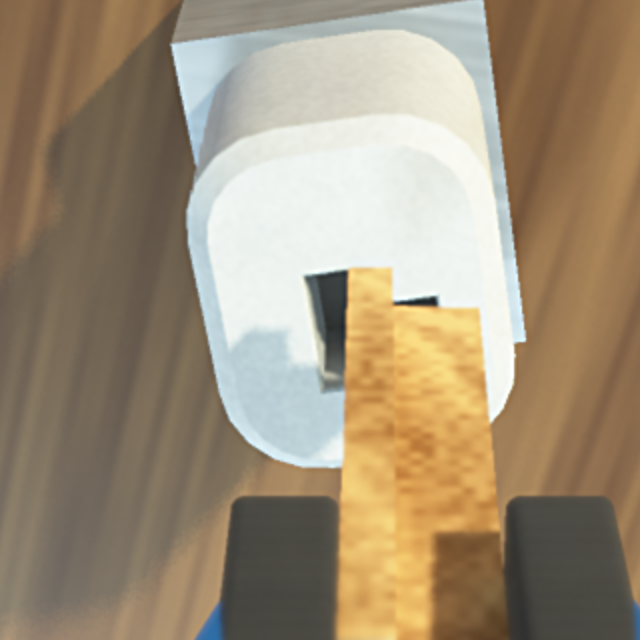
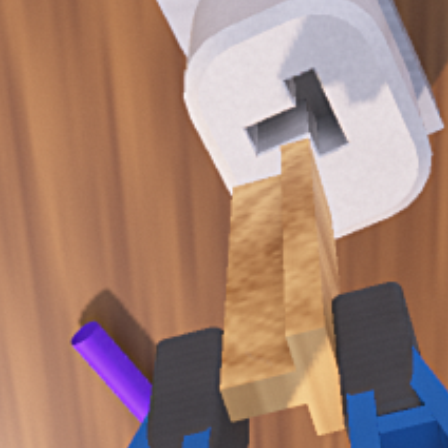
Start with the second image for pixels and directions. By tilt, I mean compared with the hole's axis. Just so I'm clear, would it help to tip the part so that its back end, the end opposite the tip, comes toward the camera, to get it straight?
No

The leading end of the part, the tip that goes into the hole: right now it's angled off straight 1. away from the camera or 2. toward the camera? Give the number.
1

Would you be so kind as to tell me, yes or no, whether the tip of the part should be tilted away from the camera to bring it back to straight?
No

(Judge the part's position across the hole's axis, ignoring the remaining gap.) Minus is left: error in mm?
-2 mm

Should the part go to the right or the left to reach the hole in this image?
The right

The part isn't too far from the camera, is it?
Yes, it is.

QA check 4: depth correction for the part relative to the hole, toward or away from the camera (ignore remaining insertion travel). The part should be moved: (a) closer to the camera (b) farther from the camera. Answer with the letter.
a

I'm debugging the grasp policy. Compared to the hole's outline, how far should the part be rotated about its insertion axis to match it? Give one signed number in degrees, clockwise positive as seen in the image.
-9°

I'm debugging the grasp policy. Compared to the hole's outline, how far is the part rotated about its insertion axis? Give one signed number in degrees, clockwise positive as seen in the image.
9°

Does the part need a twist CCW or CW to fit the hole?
It needs a 9° twist CCW.
